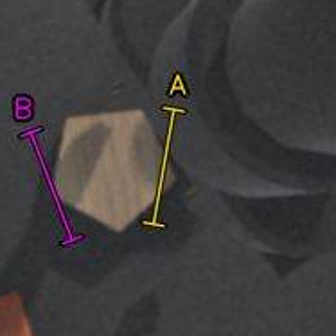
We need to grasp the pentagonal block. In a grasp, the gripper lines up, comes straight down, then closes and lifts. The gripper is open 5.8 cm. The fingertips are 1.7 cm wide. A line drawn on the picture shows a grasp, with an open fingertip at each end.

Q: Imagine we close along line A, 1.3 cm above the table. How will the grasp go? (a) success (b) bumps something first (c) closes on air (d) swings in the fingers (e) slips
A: e
